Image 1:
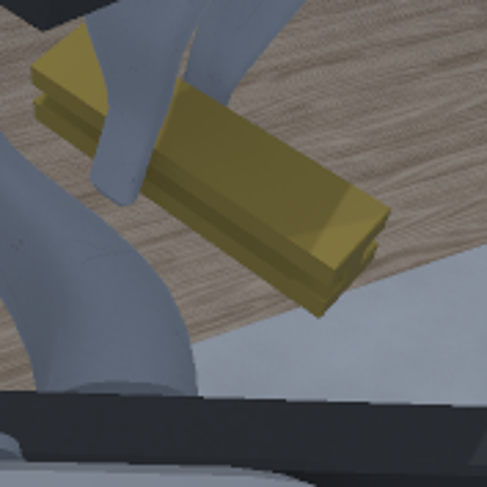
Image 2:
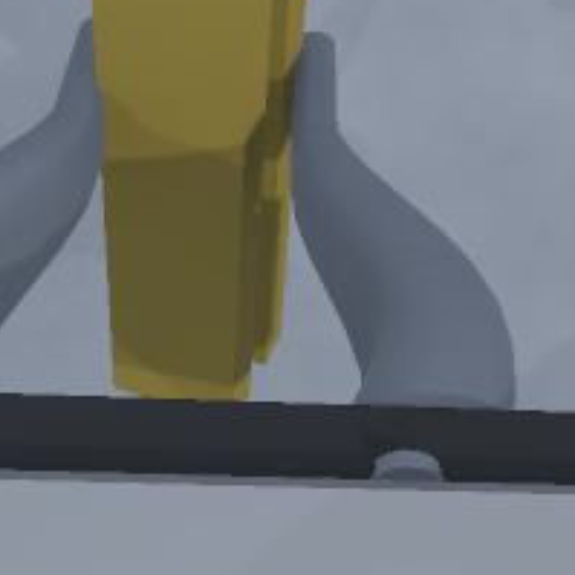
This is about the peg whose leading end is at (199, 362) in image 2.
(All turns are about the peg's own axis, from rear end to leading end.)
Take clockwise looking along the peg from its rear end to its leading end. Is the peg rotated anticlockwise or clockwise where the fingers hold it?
clockwise
